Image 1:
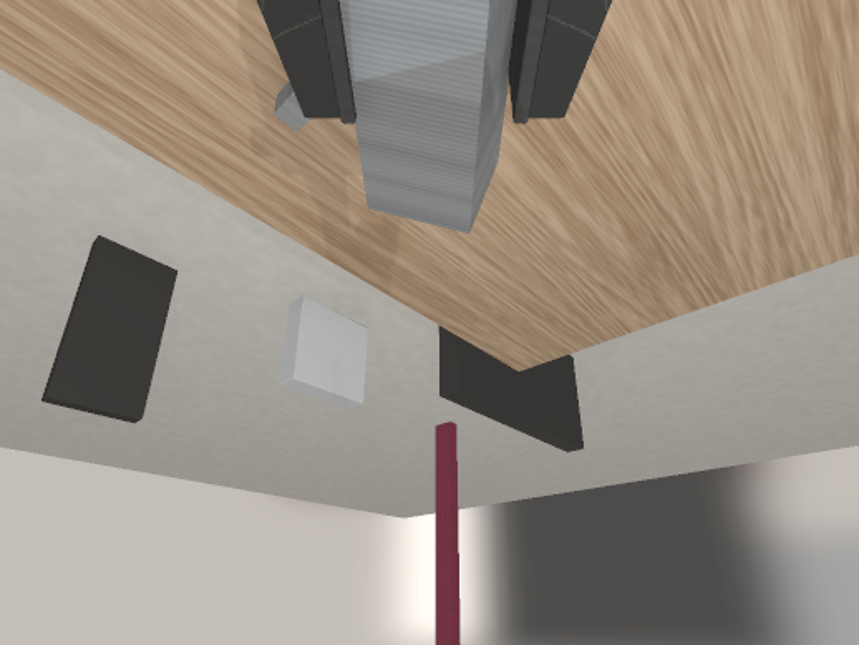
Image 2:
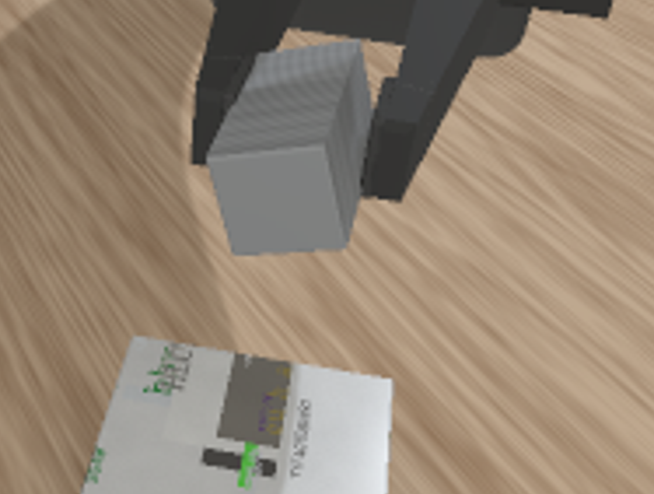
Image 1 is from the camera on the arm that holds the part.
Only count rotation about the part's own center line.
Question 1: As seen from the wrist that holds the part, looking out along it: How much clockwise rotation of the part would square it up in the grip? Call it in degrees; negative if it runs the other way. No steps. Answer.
-18
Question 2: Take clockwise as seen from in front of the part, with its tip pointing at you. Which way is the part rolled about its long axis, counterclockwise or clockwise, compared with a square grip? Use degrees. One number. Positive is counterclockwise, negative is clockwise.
18
